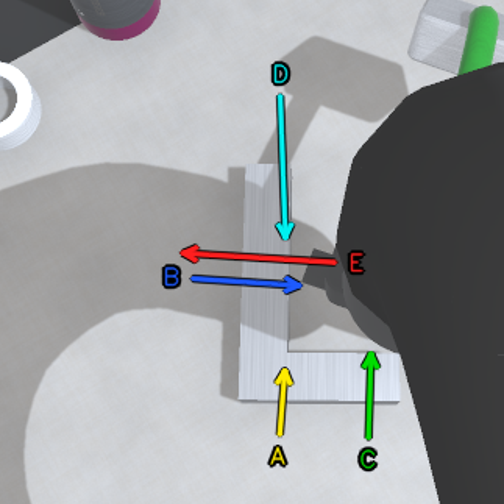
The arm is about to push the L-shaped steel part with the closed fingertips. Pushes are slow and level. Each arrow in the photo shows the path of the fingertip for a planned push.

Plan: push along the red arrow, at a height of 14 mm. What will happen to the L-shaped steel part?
It slides, and turns counterclockwise by about 40° (seen from above).

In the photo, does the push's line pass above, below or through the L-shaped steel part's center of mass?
Above it

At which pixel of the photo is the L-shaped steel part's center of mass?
(290, 312)

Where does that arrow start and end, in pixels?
From (334, 262) to (183, 253)
